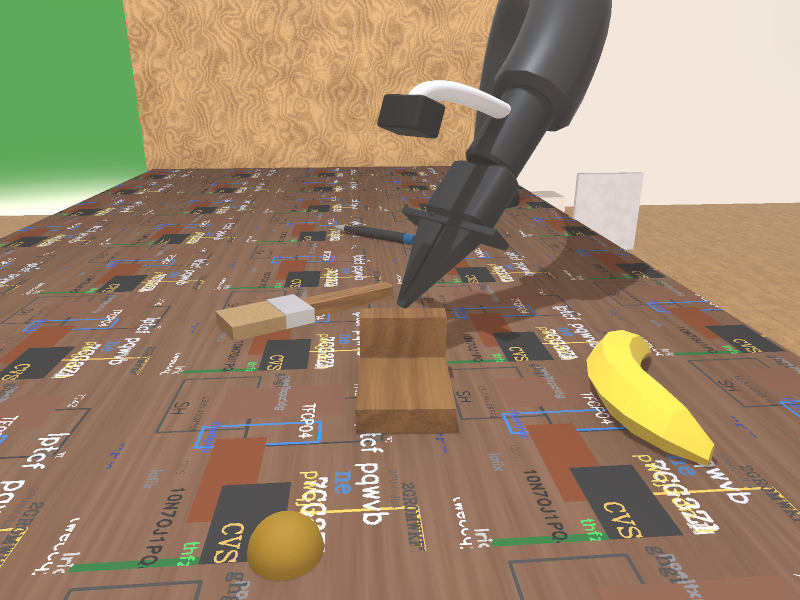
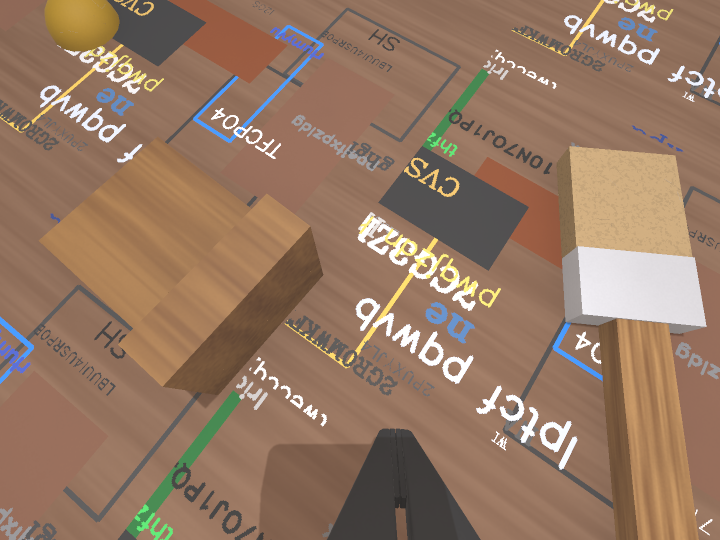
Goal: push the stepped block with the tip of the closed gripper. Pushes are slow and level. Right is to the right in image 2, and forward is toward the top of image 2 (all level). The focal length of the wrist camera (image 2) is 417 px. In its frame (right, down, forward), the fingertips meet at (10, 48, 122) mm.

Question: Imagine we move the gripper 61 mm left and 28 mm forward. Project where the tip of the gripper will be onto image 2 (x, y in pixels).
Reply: (200, 337)

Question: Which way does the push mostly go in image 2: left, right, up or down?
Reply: left

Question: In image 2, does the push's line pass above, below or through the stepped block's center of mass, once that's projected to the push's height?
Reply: Below it

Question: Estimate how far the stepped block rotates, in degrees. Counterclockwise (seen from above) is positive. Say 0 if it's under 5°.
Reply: -11

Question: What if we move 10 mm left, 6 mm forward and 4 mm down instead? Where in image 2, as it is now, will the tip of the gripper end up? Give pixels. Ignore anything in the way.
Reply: (360, 412)

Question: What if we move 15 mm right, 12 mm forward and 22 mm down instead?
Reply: (430, 393)
